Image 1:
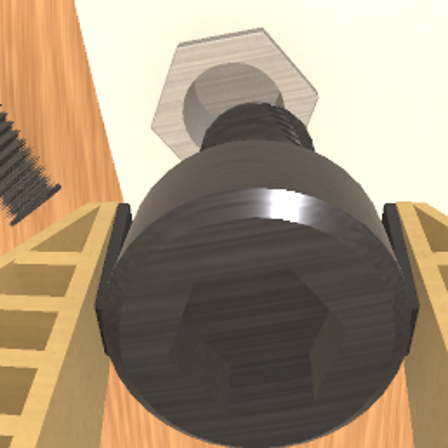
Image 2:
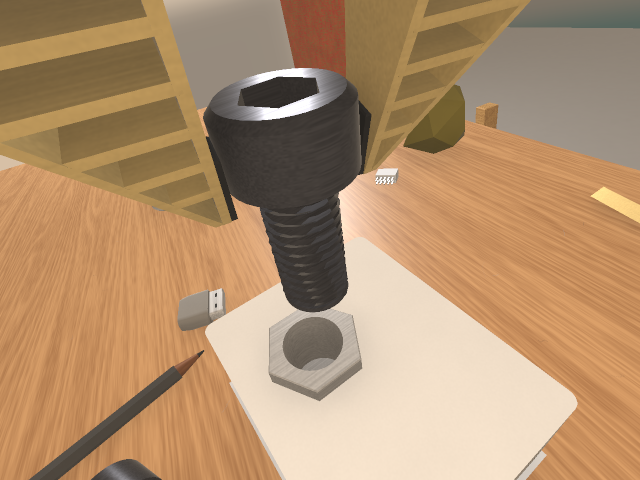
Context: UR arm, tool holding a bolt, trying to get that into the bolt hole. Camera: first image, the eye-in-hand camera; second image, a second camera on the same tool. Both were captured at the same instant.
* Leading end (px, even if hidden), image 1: (257, 155)
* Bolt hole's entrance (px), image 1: (233, 112)
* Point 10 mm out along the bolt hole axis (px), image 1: (231, 126)
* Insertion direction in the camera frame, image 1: [0.00, -0.34, 0.94]
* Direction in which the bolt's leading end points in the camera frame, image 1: [0.00, -0.33, 0.94]
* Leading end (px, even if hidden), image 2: (316, 287)
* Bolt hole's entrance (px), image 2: (312, 342)
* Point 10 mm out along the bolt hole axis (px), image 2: (308, 325)
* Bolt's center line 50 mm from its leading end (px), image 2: (286, 132)
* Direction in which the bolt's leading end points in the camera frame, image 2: [0.12, 0.74, 0.66]
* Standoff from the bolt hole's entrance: 26.6 mm
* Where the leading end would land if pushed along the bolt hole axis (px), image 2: (325, 336)
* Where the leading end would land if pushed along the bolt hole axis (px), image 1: (257, 114)

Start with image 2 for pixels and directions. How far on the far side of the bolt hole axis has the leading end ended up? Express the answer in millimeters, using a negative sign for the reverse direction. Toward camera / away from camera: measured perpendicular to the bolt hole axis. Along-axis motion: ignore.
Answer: 0.9

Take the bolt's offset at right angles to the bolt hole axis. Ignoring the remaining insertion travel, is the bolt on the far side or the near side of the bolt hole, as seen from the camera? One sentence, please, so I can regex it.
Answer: It is on the far side.

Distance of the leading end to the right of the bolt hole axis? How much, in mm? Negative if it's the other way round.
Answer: 4.9

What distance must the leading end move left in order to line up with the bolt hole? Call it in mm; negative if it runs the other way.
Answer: 4.9
